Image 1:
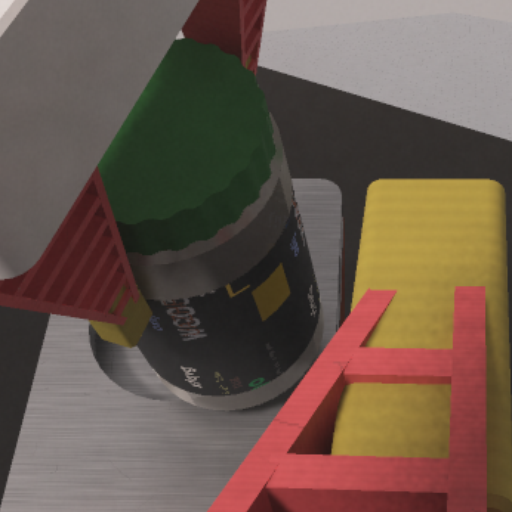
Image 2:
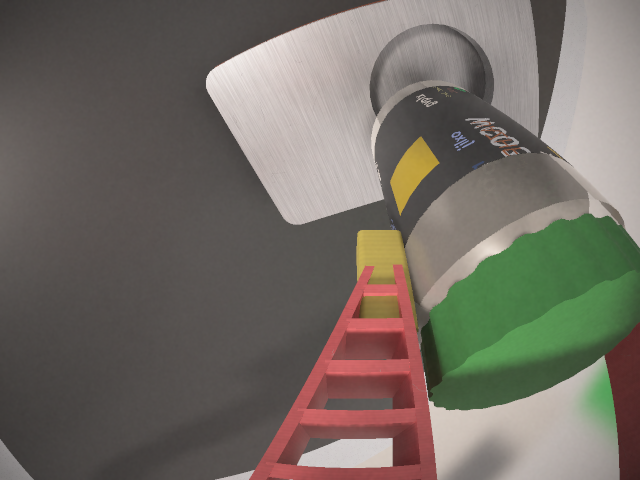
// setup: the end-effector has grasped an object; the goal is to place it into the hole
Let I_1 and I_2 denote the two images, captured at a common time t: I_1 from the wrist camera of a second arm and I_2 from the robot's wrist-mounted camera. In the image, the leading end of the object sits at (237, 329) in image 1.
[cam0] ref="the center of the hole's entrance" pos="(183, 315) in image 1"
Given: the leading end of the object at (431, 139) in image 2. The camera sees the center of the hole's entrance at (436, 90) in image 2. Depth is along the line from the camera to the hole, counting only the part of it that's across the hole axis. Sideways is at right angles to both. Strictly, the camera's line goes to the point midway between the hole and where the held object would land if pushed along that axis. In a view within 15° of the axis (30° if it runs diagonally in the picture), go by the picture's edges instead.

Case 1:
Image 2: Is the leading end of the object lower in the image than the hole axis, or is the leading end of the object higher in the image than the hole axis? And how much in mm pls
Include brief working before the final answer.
Leading end at (431, 139), hole at (436, 90)
Gap along the axis ≈ 7.1 mm
Pushed straight in, it lands at (426, 133)
Its miss has a component of 43.9 px toward the bottom of the picture
Scale that way ≈ 2.12 px/mm
Offset = 43.9 / 2.12 = 20.7 mm
Answer: 20.7 mm lower
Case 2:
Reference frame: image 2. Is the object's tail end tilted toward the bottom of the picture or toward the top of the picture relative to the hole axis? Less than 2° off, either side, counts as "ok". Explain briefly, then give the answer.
Leading end at (431, 139)
50 mm back along its center line: (477, 205)
If it were straight, that would be at (483, 212)
The difference has a component of 6.7 px toward the top of the picture
At about 2.86 px/mm, that's 6.7 / 2.86 = 2.3 mm
Its tail end leans asin(2.3 / 50) = 3° that way, so its leading end points toward the bottom of the picture
Answer: up
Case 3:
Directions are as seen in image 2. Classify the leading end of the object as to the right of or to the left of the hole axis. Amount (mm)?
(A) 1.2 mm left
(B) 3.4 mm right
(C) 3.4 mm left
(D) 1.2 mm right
A
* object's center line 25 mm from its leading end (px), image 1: (220, 290)
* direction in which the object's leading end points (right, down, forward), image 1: [0.03, 0.55, 0.83]
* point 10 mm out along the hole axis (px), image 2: (445, 97)
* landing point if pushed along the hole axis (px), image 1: (240, 340)
